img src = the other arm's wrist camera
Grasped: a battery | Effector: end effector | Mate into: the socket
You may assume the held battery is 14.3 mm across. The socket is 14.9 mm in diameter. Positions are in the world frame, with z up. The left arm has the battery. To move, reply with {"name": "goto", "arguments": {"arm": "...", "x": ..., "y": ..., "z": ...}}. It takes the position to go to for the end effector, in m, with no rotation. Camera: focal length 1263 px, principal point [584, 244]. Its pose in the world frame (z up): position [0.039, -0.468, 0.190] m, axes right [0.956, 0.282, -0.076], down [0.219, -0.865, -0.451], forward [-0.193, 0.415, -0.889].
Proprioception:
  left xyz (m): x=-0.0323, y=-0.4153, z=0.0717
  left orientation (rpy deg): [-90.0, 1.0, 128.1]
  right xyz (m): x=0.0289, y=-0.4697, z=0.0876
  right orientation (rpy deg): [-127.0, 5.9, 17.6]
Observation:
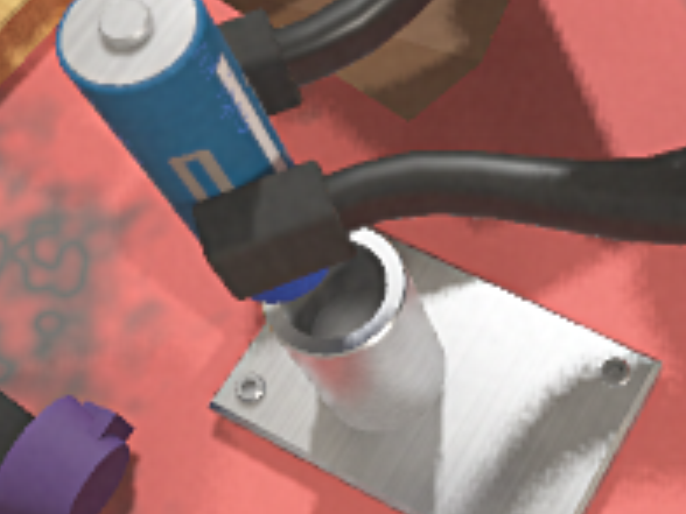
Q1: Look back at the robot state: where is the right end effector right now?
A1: x=0.0289, y=-0.4697, z=0.0876
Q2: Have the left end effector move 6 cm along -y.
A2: {"name": "goto", "arguments": {"arm": "left", "x": -0.0323, "y": -0.4753, "z": 0.0717}}
